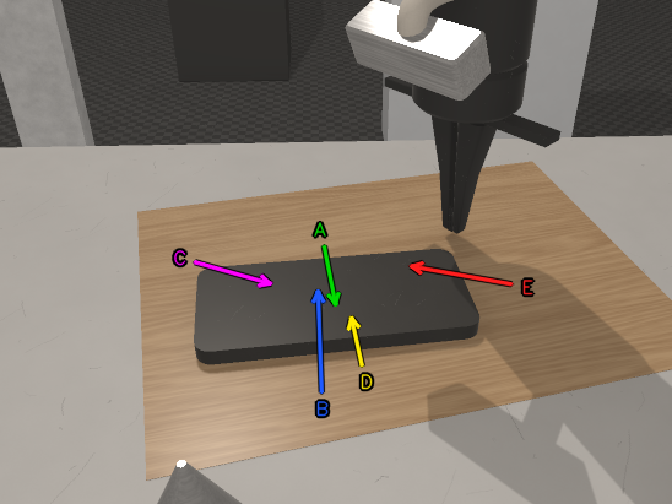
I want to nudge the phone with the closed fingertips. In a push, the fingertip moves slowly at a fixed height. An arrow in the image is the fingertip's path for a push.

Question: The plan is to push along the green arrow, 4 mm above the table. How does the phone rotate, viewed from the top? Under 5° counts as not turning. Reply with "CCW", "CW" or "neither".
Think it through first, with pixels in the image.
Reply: The push goes from (324, 246) to (335, 304).
In the image, it goes mostly down.
The center of mass is at (334, 301).
The push's line passes through the center of mass.
Pushing down, through the center of mass, slides it with almost no turn.
Answer: neither
